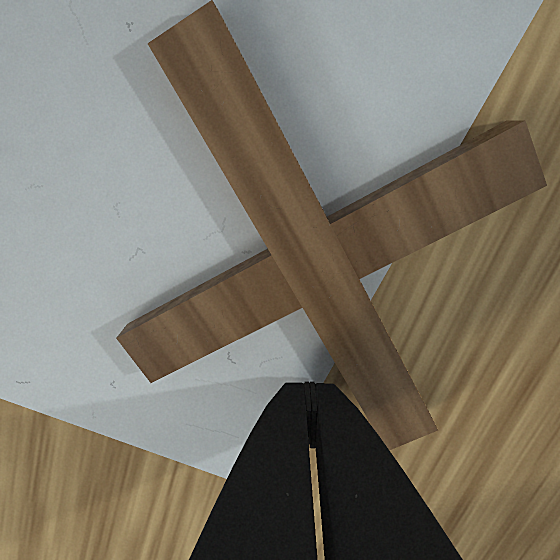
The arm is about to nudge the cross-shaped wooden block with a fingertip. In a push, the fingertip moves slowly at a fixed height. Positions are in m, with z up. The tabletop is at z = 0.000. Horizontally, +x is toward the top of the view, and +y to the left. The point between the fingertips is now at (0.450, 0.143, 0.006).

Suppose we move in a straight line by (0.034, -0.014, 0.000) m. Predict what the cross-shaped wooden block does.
It slides, and turns counterclockwise by about 20° (seen from above).

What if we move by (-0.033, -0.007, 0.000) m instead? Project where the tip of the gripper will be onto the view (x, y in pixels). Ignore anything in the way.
(325, 472)
